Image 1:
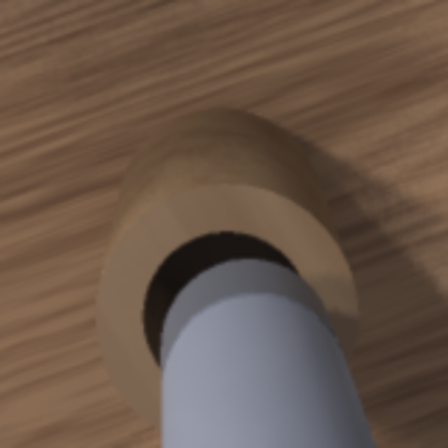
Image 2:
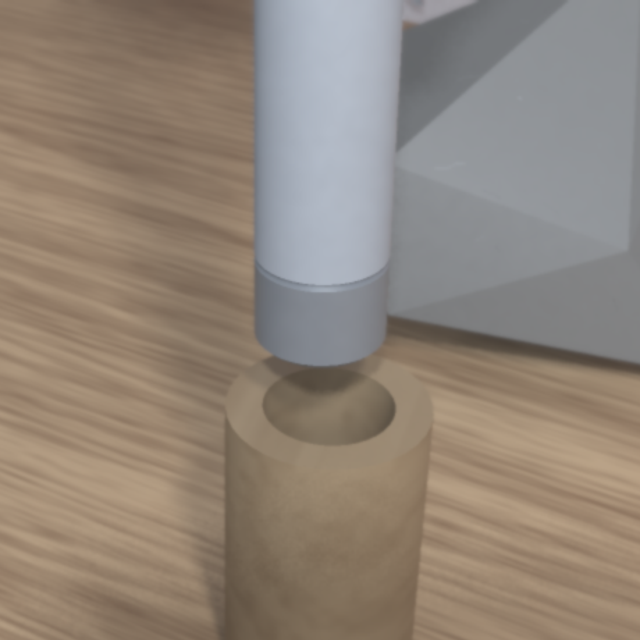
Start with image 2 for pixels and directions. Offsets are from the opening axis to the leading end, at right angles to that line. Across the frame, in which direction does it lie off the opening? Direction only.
left
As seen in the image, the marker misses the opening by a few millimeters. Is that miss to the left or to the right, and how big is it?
To the left, 1.6 mm
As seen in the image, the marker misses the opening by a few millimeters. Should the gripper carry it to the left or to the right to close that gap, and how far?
To the right, 1.6 mm
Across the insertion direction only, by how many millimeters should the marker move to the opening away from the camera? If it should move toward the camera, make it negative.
-0.9 mm
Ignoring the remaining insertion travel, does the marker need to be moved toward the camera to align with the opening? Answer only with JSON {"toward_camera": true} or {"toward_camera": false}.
{"toward_camera": true}
